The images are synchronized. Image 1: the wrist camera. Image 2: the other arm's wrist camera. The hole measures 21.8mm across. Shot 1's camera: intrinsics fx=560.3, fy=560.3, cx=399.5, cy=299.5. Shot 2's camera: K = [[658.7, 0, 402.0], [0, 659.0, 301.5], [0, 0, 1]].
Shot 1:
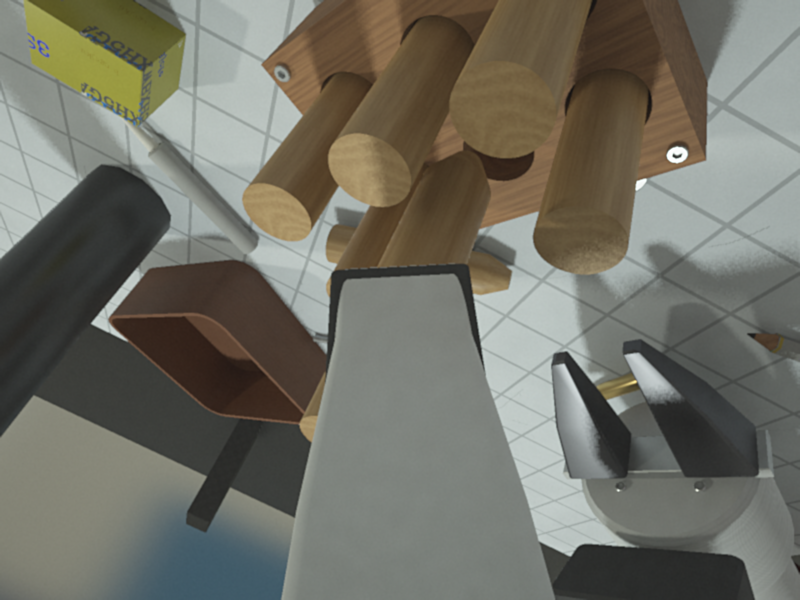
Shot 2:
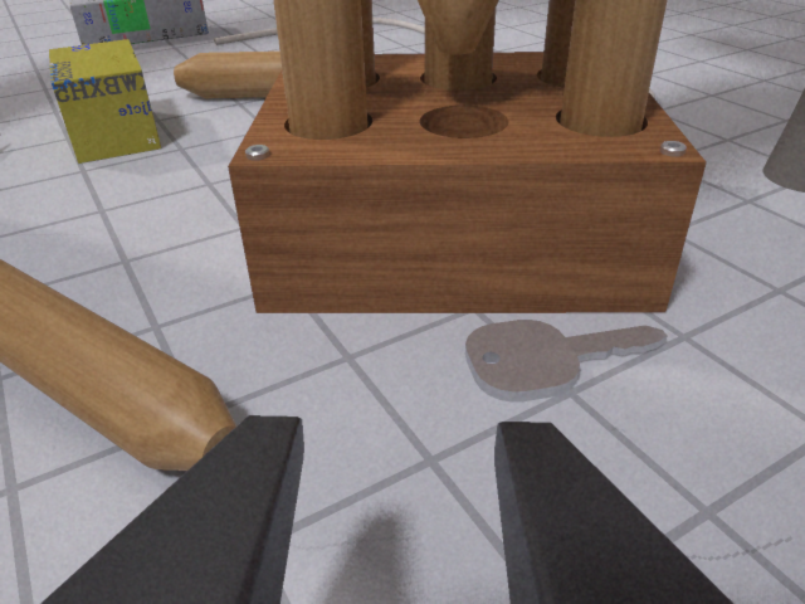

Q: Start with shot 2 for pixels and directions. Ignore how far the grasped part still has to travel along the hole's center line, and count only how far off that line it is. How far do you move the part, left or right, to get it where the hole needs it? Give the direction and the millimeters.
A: 2.3 mm right
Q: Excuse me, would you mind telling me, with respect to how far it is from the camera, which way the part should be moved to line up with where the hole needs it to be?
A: Nearer the camera
